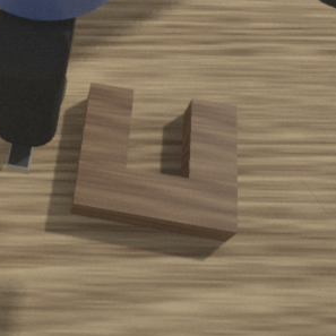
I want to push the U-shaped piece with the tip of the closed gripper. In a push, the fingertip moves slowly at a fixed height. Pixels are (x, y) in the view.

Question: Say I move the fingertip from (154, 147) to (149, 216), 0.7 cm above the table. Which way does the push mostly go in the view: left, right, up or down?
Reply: down

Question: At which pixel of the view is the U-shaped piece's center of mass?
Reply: (154, 165)

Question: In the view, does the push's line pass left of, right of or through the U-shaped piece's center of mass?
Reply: Through it

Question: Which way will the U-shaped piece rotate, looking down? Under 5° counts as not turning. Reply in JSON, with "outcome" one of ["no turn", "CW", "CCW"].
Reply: {"outcome": "no turn"}
